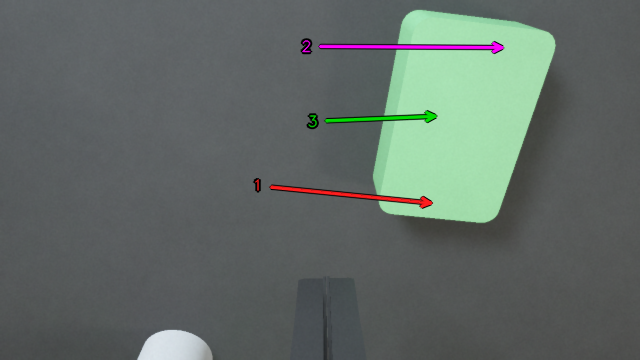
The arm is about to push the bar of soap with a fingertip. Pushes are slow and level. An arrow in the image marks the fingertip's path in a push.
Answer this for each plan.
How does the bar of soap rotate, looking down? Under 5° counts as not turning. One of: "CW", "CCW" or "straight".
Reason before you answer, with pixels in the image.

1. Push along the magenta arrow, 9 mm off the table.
Center of mass: [451, 121]
Path: [320, 46] to [501, 47]
Looking along the push, its line passes 28 mm left of the center of mass.
Pushing on the left turns it clockwise.
Answer: CW
